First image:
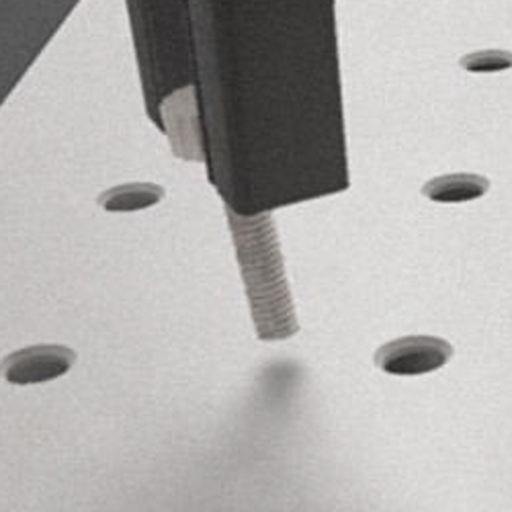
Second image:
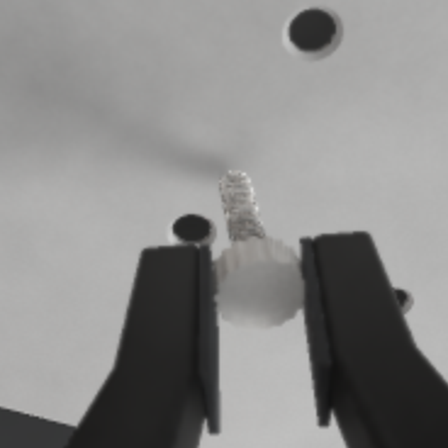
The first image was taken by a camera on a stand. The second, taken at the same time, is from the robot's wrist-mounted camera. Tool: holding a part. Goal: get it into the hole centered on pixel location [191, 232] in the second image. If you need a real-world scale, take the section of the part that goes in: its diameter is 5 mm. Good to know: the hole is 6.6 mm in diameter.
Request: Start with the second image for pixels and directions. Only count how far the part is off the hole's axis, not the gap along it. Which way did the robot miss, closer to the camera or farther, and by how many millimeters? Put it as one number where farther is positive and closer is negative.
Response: -12 mm
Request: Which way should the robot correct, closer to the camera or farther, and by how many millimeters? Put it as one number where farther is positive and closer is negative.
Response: +12 mm
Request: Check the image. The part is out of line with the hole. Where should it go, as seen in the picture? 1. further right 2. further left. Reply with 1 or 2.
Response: 2
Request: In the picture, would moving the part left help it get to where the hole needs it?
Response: Yes
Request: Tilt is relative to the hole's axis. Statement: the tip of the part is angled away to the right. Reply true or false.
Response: false
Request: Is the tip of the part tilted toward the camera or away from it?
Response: away
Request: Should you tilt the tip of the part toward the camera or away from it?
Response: toward
